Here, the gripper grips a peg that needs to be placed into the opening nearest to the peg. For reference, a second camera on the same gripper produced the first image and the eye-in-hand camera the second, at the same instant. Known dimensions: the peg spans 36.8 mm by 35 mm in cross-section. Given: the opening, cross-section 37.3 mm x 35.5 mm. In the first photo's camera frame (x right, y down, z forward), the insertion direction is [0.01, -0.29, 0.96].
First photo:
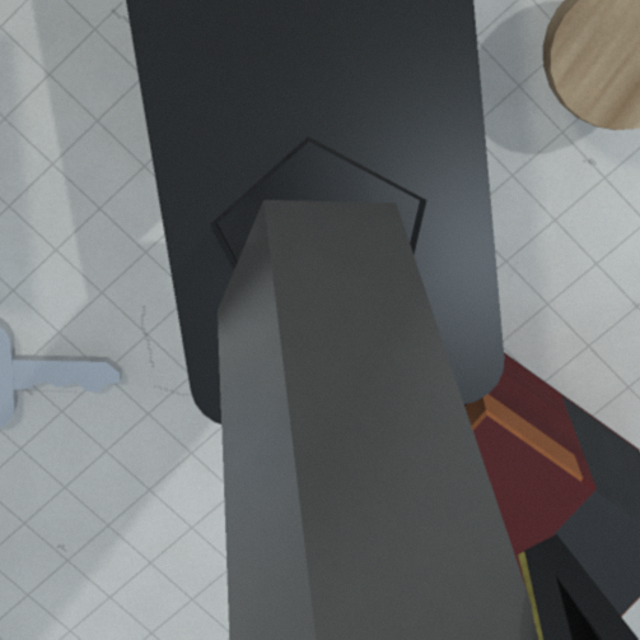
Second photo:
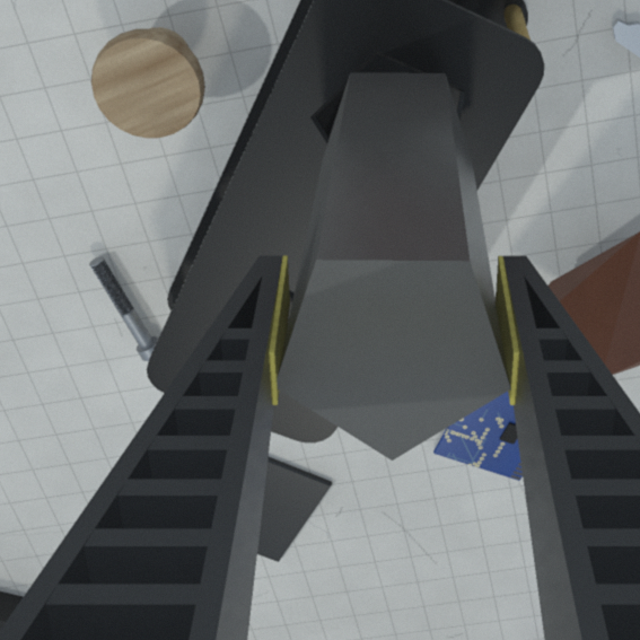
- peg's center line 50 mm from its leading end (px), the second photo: (395, 208)
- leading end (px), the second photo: (397, 135)
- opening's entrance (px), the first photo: (321, 245)
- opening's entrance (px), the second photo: (391, 127)

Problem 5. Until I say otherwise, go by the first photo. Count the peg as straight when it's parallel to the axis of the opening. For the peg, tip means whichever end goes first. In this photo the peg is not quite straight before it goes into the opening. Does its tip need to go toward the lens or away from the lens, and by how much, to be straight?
Away from the lens, 7°

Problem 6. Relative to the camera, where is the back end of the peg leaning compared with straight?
Away from the camera
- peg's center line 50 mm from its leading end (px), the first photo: (358, 459)

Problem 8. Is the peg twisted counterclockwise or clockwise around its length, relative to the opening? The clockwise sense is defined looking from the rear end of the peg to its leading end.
counterclockwise

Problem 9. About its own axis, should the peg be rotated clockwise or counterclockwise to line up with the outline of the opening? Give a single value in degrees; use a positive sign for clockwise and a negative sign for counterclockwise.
26
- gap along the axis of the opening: 10.3 mm
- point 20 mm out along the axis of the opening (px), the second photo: (392, 162)
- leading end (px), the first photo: (323, 282)
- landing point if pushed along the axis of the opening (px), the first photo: (323, 259)
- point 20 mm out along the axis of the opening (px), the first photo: (322, 289)
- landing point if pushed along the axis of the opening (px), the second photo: (396, 118)

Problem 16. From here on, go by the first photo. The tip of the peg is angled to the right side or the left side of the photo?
It is angled to the left side.
